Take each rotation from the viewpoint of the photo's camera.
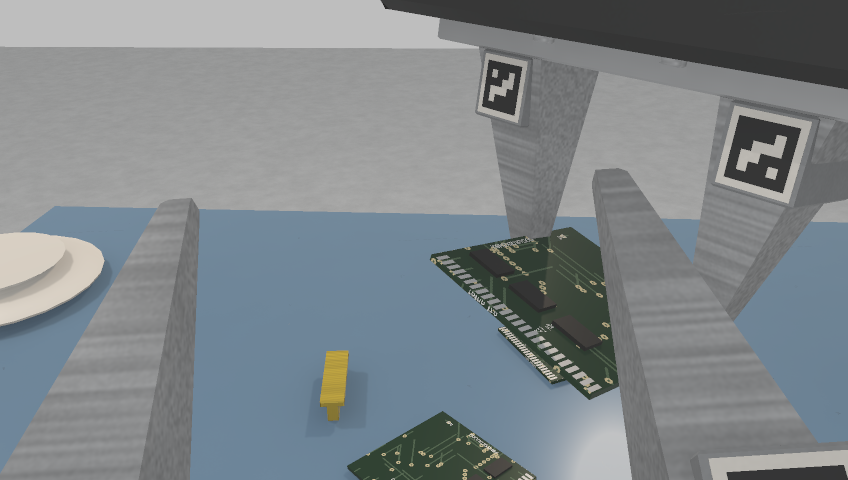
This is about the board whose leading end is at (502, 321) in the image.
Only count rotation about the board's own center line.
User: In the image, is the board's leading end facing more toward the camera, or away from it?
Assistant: Toward
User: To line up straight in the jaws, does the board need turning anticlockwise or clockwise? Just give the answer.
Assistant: Anticlockwise
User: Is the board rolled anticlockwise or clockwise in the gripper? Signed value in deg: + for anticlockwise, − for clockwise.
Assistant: -14
